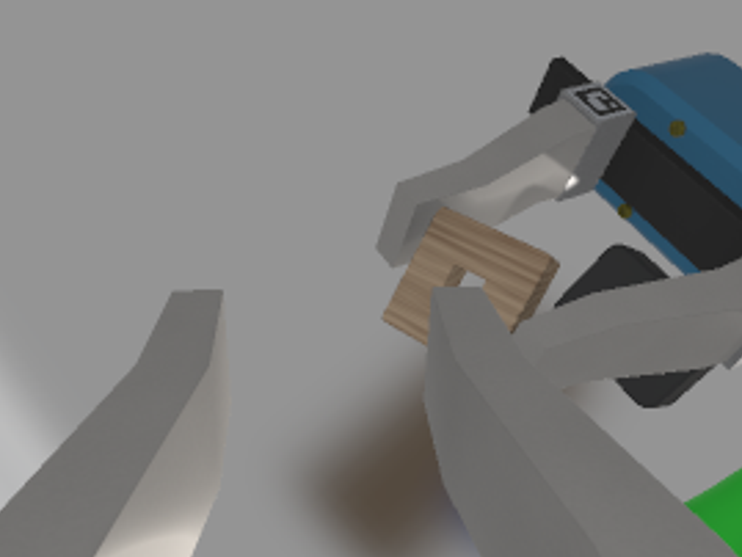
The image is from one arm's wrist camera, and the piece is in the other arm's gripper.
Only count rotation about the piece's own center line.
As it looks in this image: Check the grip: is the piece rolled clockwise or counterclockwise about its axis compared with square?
Counterclockwise
